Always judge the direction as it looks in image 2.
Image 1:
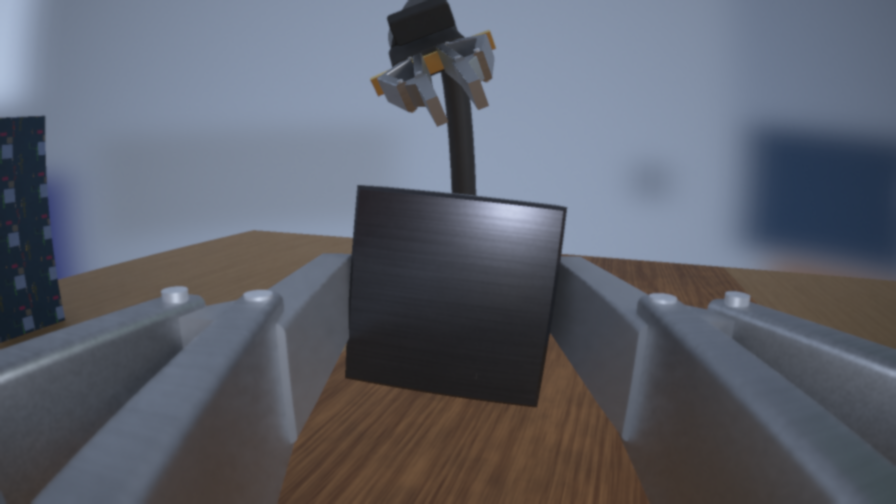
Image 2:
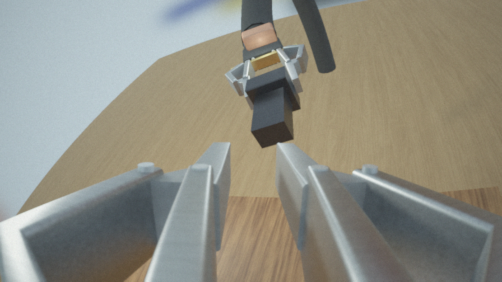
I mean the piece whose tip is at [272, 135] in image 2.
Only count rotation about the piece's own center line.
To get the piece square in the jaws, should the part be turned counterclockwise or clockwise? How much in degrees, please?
clockwise, 5°
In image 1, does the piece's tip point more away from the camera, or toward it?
away
